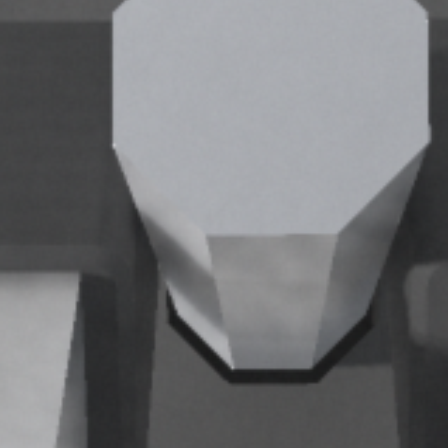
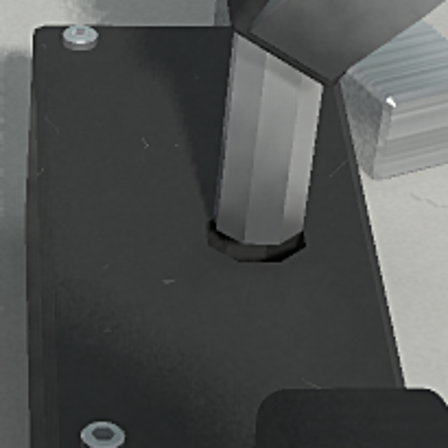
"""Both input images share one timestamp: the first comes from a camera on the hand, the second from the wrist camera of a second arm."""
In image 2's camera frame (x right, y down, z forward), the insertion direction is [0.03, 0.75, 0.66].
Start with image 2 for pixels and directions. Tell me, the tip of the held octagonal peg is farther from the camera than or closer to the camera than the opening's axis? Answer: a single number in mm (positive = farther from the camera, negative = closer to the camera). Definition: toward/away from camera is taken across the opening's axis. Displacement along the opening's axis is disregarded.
0.0

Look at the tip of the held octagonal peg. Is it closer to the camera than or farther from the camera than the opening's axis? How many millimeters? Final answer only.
0.0 mm
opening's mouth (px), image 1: (272, 278)
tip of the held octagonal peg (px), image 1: (271, 276)
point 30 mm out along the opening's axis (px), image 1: (273, 202)
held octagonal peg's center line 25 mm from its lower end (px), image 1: (271, 215)
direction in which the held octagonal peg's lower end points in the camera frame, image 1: [-0.01, 0.11, 0.99]
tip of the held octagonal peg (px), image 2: (257, 220)
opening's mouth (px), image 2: (255, 235)
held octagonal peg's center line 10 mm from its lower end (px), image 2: (268, 140)
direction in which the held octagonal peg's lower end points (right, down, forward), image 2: [0.02, 0.75, 0.66]
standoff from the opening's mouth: 1.9 mm
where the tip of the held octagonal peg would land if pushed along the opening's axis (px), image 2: (256, 235)
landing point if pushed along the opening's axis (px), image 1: (271, 279)

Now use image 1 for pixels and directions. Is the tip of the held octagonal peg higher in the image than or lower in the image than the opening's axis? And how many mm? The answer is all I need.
0.1 mm lower
